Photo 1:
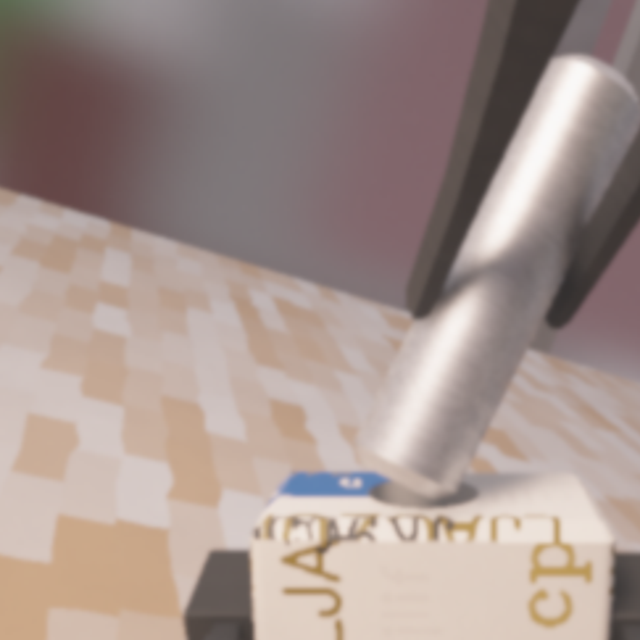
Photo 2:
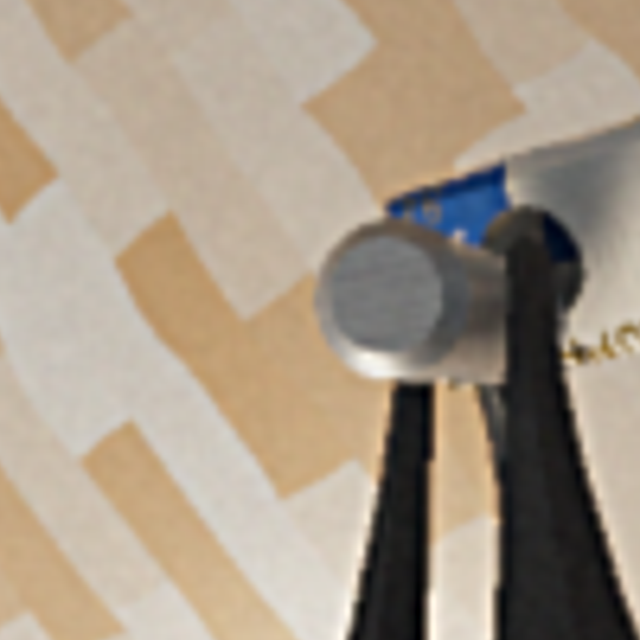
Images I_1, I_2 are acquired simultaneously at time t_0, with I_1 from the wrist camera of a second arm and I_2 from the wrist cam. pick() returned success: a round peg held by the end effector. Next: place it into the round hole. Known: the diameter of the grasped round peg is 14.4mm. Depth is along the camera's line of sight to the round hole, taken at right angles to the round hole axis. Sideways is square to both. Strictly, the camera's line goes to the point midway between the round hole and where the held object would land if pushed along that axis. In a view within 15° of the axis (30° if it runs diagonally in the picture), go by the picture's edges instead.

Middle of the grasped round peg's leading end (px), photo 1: [398, 481]
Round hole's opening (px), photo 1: [423, 492]
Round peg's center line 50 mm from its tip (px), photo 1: [575, 125]
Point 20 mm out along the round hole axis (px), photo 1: [424, 342]
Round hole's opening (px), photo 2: [531, 264]
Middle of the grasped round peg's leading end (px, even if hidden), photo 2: [513, 326]
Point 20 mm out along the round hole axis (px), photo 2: [436, 311]
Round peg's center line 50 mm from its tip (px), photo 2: [403, 300]
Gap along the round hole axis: 3.3 mm
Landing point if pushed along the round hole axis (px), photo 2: [527, 318]
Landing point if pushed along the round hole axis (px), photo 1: [398, 506]

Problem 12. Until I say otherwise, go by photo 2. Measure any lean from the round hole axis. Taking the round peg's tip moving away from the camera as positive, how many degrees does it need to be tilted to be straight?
-28.9°

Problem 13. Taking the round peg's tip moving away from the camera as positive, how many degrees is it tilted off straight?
28.9°

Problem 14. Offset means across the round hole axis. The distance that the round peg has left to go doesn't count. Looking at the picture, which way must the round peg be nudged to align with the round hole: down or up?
Up

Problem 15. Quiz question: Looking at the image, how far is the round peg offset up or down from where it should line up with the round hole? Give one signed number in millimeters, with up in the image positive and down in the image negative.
-5.7 mm

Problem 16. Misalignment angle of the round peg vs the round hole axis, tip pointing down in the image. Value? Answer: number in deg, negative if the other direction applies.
+8.5

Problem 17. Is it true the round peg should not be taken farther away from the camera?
Yes

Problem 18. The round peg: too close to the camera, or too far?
Too far

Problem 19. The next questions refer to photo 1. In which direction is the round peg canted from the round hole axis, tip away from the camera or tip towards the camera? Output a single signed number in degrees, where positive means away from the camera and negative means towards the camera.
-14.8

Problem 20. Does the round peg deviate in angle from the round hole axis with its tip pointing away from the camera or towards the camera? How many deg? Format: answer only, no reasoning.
Towards, 14.8°
